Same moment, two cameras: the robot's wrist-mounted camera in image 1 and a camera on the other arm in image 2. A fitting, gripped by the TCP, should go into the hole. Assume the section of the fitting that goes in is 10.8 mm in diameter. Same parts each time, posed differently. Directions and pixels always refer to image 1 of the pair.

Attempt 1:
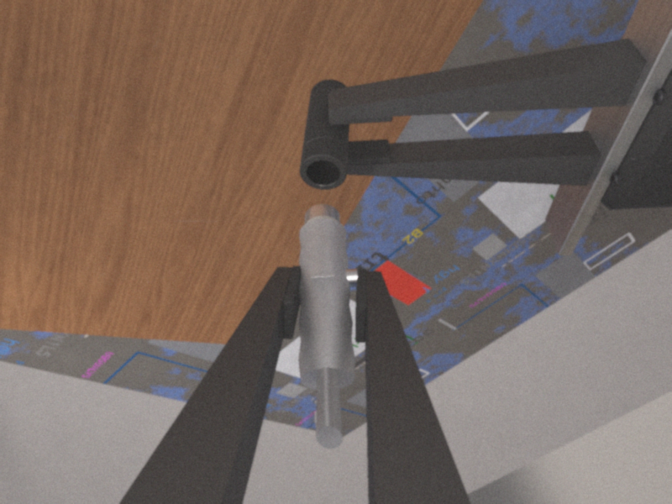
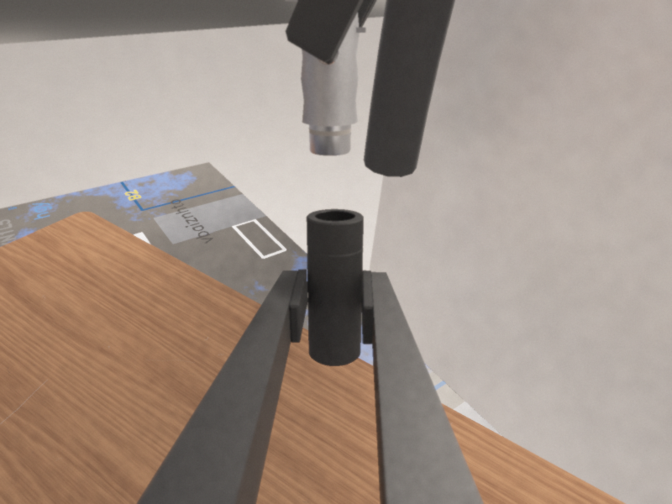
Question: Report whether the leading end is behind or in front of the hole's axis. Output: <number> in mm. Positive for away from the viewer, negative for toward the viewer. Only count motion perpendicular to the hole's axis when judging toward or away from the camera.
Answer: 1.2
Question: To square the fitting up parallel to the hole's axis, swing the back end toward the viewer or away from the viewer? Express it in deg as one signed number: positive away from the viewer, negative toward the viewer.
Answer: 0.7
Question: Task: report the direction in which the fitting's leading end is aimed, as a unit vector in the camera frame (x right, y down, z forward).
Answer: [-0.04, -0.79, 0.62]
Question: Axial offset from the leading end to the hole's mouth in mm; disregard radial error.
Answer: 17.6 mm

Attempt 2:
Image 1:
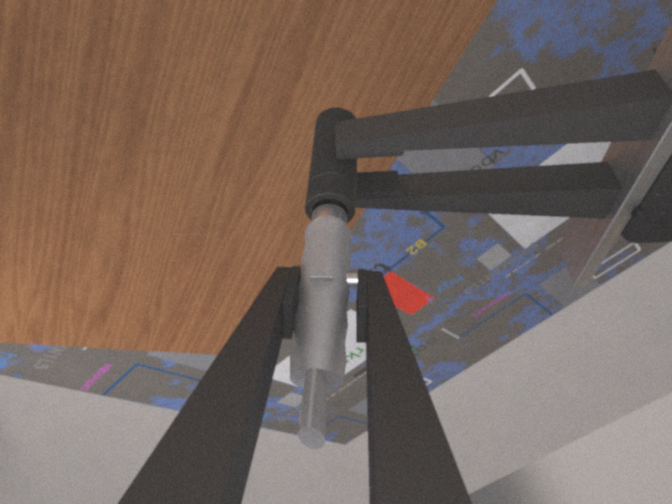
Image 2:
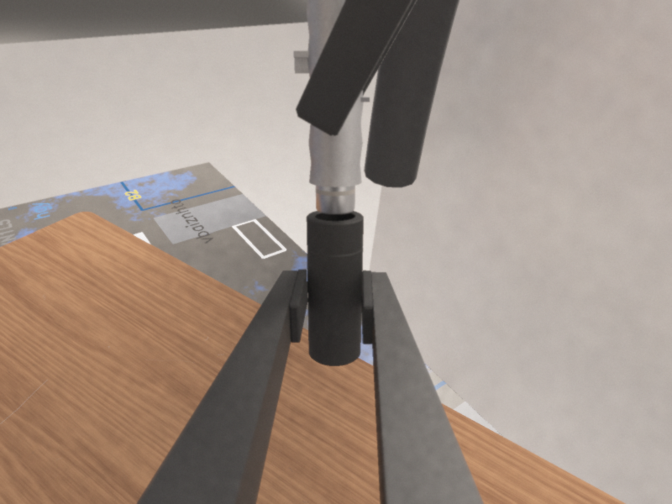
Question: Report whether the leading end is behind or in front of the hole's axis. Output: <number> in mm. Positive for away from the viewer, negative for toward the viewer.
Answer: -0.1
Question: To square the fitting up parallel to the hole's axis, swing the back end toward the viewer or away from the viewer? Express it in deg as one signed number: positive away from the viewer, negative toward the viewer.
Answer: 0.0
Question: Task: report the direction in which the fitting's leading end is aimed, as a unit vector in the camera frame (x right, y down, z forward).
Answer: [0.05, -0.79, 0.61]
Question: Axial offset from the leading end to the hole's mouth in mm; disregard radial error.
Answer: 1.7 mm
